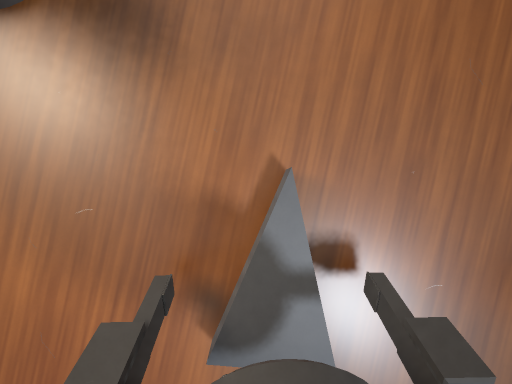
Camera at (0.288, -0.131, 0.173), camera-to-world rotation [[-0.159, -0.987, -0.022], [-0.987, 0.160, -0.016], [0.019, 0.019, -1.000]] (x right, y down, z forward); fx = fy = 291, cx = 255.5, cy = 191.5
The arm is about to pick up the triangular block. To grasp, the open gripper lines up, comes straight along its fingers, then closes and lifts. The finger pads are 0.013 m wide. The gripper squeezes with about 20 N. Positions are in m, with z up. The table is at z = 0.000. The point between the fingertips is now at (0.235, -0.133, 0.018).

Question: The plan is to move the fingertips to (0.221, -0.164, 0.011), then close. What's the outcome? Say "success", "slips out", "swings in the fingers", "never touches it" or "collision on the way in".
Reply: collision on the way in

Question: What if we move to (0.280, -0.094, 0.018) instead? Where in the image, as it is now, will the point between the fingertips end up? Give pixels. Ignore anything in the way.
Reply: (183, 213)

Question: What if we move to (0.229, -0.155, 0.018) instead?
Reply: (311, 288)
